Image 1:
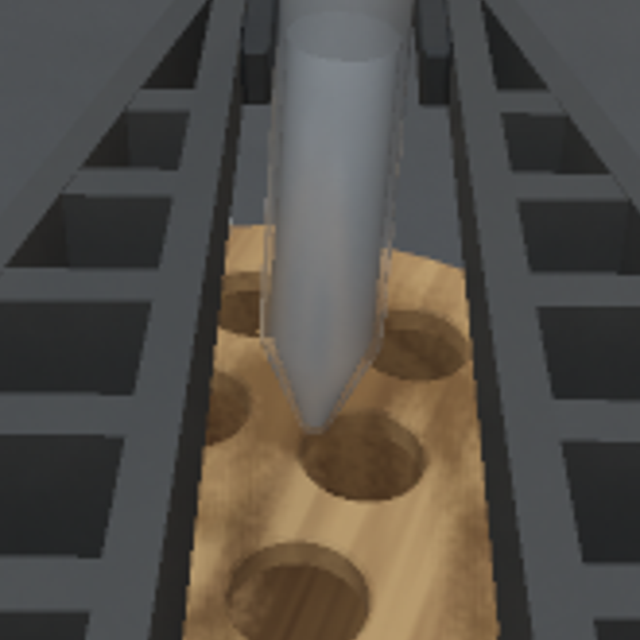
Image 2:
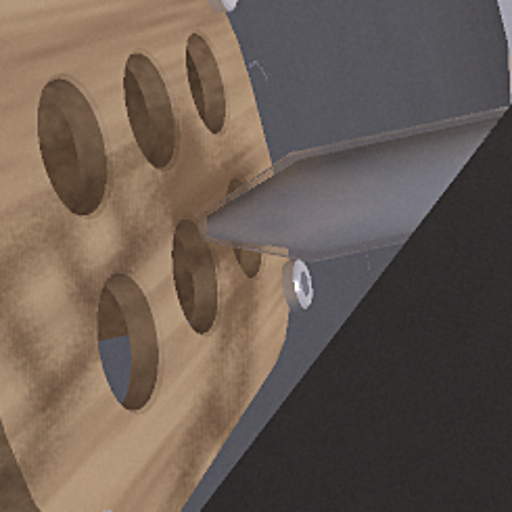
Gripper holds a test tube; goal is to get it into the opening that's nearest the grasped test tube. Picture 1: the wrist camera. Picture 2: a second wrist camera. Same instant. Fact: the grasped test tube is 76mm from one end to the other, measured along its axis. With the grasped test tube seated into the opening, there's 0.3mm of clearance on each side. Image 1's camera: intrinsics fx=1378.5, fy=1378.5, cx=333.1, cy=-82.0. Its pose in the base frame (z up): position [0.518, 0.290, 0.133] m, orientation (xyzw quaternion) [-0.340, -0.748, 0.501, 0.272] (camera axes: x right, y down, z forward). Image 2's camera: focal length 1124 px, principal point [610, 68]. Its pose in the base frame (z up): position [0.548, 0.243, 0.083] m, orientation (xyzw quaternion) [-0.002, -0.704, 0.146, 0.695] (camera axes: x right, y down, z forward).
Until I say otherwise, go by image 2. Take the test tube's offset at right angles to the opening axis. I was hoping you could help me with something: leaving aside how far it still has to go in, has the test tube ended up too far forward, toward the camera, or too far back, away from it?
forward
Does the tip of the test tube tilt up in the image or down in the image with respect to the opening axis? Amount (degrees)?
0°
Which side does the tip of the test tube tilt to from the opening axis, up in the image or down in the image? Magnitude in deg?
0°
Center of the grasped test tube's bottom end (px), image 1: [314, 424]
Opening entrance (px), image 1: [363, 452]
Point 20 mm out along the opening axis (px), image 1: [379, 279]
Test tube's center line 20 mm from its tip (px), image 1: [327, 250]
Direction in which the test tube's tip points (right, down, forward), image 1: [-0.07, 0.93, 0.35]
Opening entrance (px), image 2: [198, 275]
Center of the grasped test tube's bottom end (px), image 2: [203, 228]
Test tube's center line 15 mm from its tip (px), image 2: [343, 198]
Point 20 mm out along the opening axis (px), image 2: [382, 236]
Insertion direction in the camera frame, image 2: [-0.98, 0.21, -0.01]
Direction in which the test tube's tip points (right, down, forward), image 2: [-0.98, 0.21, -0.01]
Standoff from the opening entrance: 2.1 mm
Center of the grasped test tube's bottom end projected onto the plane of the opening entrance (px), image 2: [184, 232]
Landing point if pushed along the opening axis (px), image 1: [312, 441]
